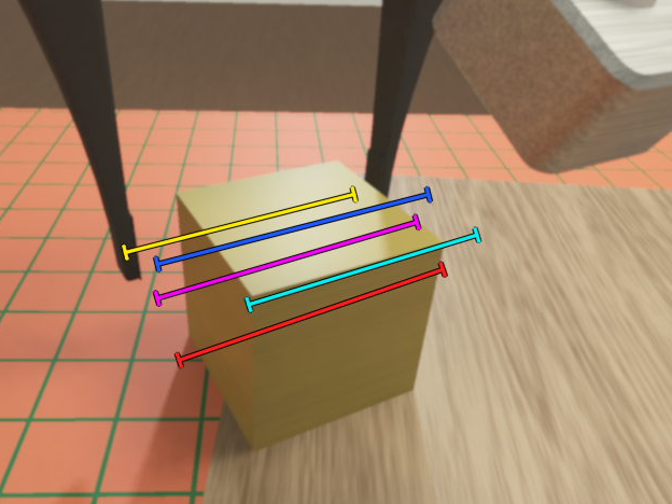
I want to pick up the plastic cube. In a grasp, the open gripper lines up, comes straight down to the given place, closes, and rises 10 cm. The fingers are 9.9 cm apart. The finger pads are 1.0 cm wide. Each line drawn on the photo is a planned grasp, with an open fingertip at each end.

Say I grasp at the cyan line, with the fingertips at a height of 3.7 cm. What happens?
A finger hits the plastic cube on the way in.
